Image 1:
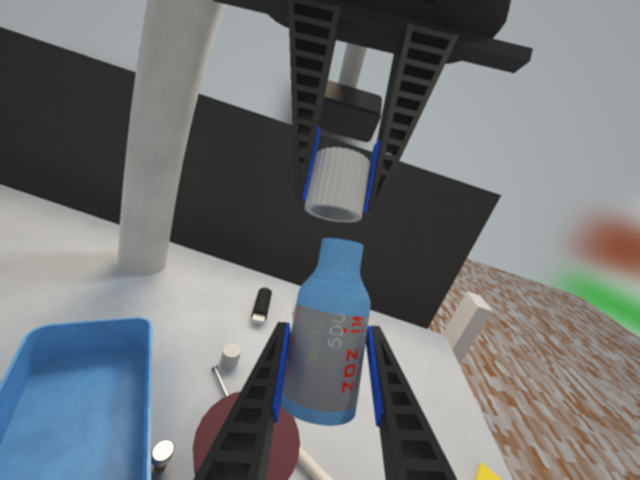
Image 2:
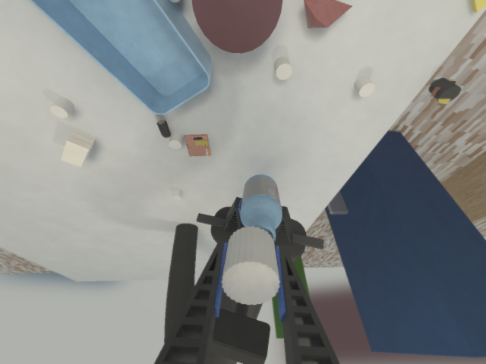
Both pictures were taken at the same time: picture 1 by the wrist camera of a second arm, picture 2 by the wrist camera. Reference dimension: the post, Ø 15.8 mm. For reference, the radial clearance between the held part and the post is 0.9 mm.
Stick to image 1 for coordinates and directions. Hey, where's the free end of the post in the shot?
(342, 242)
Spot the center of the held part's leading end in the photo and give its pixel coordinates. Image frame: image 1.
(332, 214)
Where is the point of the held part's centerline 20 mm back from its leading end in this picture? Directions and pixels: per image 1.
(341, 167)
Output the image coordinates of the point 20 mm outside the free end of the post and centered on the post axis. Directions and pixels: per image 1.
(350, 192)
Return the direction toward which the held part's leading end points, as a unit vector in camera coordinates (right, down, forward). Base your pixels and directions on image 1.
[-0.19, 0.97, -0.18]
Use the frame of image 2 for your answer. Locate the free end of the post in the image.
(261, 237)
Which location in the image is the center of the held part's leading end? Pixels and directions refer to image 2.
(251, 245)
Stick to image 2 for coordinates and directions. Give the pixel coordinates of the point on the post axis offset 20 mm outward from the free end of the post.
(261, 265)
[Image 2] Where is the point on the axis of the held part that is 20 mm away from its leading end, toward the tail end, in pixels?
(250, 278)
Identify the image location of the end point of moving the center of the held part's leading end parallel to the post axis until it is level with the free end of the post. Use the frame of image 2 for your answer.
(251, 232)
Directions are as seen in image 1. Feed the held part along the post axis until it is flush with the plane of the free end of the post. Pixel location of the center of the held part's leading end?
(328, 240)
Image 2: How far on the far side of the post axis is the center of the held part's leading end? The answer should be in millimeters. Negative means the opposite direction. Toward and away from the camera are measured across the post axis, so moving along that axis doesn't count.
-3.3
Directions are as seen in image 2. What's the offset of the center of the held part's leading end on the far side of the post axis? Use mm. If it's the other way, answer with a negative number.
-3.3
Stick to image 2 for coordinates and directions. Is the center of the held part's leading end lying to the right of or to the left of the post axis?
left
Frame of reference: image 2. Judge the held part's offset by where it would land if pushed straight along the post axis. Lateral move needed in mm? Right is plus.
5.2 mm
